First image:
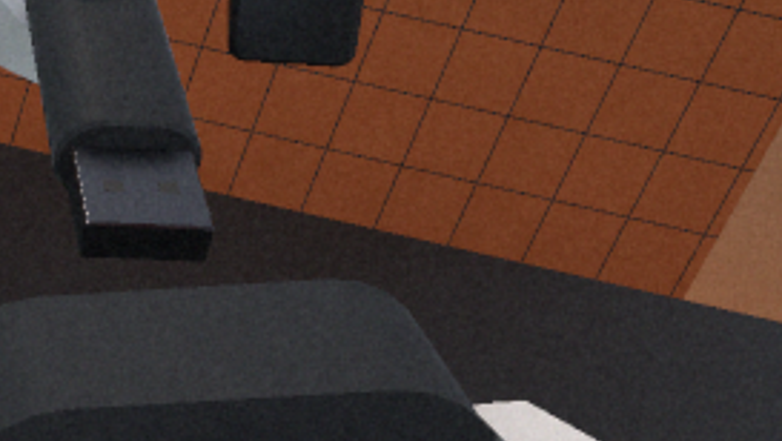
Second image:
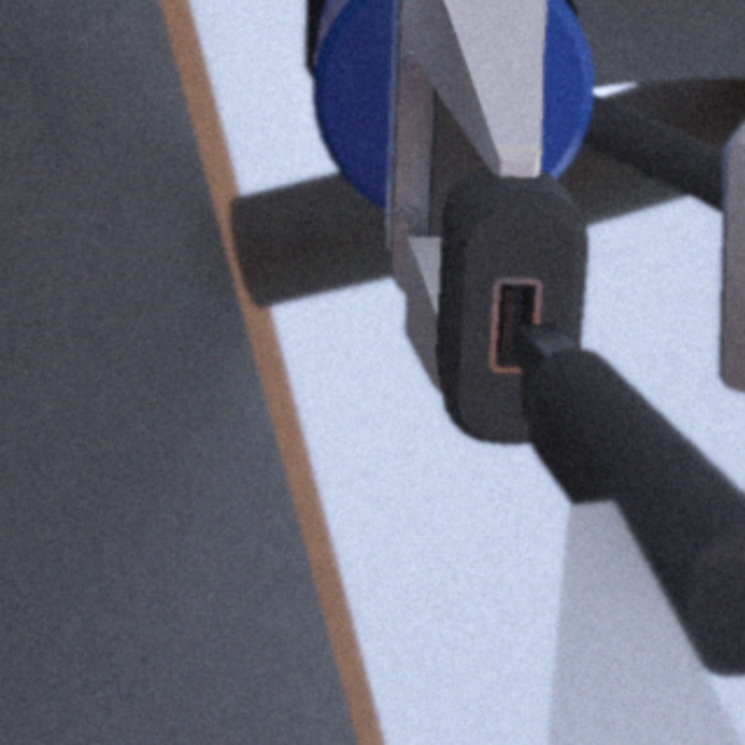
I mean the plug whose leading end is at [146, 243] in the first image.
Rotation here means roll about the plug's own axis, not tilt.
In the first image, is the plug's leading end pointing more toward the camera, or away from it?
Toward
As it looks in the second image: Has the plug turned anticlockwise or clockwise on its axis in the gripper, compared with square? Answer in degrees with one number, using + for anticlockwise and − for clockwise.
0.0
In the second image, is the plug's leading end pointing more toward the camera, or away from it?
Away
